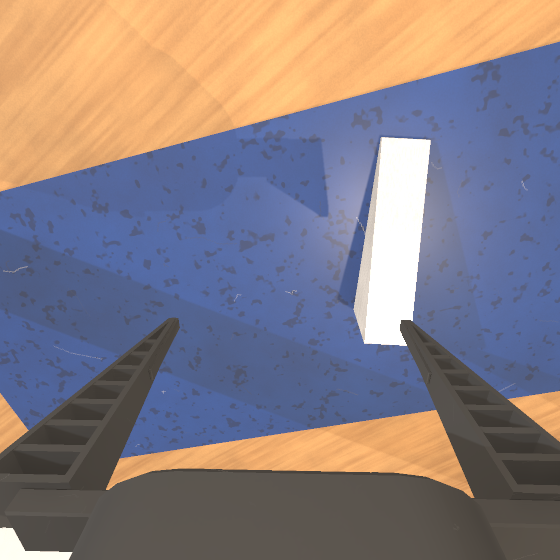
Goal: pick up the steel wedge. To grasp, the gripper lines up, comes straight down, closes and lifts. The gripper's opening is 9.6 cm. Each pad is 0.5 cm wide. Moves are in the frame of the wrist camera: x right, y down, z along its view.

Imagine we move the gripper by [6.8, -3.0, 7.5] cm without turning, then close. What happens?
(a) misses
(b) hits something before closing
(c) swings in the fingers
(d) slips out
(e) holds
e
